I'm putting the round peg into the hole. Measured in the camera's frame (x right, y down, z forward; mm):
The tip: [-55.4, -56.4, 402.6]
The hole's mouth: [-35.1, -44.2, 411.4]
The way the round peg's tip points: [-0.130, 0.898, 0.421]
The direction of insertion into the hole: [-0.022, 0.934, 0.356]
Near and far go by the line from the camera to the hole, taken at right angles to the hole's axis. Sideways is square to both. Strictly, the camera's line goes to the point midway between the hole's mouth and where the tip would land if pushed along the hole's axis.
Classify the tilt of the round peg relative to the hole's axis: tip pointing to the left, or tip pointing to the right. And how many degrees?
6 deg left
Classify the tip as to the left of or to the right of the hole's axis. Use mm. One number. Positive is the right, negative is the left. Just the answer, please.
-20.9
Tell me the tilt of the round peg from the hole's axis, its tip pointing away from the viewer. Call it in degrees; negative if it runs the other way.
5
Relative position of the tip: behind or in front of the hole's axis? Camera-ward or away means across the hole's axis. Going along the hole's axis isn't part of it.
In front
